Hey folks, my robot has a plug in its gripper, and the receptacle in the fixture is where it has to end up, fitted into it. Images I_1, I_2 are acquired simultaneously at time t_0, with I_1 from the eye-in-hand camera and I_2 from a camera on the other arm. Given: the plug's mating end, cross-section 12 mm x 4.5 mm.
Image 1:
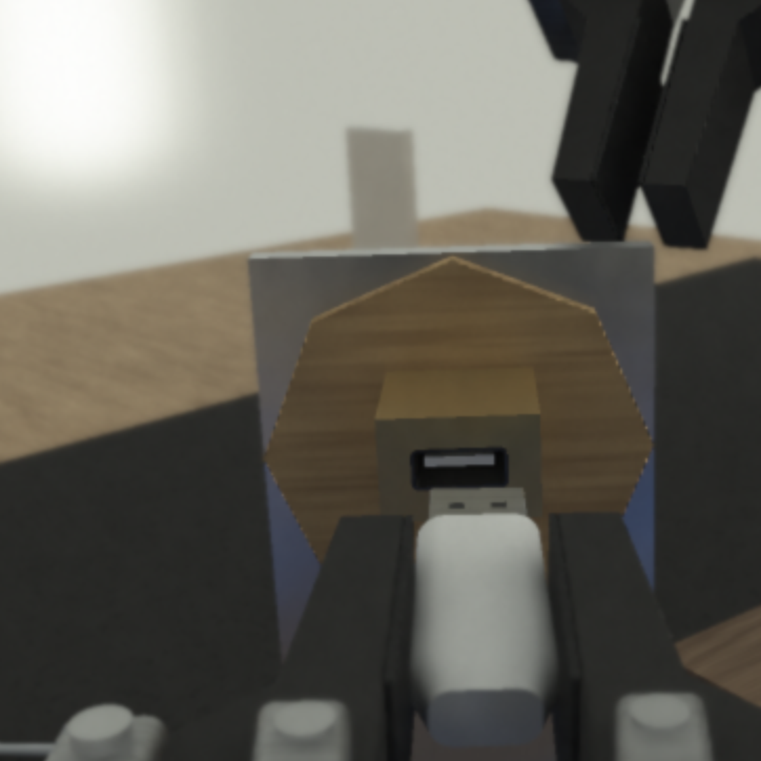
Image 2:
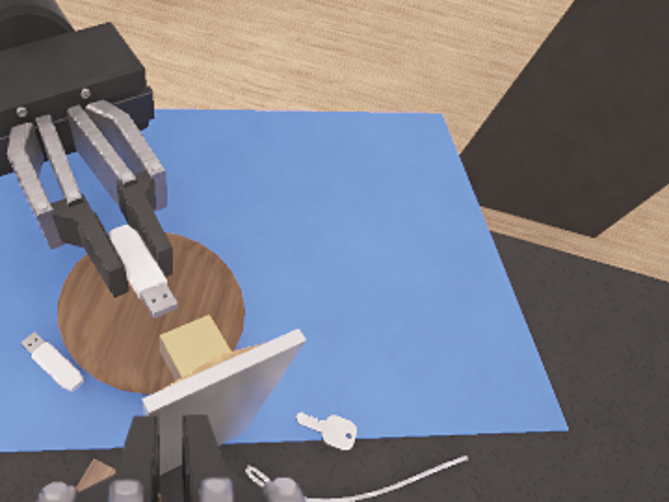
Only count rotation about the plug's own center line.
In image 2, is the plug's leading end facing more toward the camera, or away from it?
toward
